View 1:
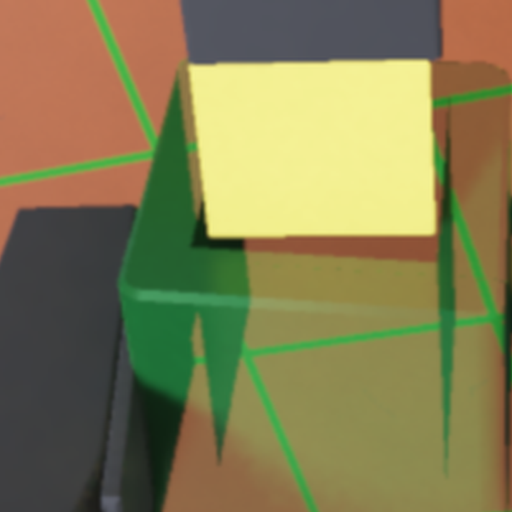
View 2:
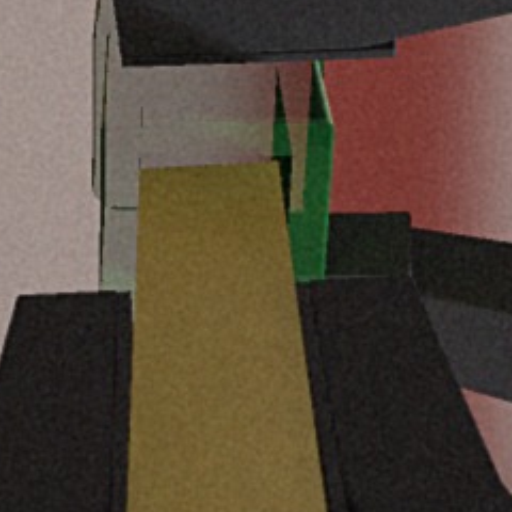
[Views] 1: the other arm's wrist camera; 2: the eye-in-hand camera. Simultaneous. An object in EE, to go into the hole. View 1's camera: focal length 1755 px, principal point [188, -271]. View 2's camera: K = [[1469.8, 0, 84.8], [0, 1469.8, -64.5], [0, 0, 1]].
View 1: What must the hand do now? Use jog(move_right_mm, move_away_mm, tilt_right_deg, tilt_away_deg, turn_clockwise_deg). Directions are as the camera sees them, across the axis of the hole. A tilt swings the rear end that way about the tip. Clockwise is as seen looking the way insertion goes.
jog(0.1, -0.2, 0, -1, 5)
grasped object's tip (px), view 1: [323, 157]
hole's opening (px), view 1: [325, 168]
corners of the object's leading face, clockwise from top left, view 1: [224, 89], [426, 86], [434, 233], [209, 235]
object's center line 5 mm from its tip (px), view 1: [318, 93]
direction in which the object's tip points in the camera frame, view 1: [0.09, 0.88, 0.47]
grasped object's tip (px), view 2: [212, 224]
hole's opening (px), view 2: [213, 219]
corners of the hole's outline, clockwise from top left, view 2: [140, 152], [292, 155], [284, 284], [138, 280]
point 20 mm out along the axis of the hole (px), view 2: [223, 349]
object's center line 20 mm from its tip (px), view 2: [219, 355]
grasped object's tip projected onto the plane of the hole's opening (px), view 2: [212, 220]
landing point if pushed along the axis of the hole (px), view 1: [324, 166]

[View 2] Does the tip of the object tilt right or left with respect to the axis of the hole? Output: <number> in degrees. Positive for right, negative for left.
1
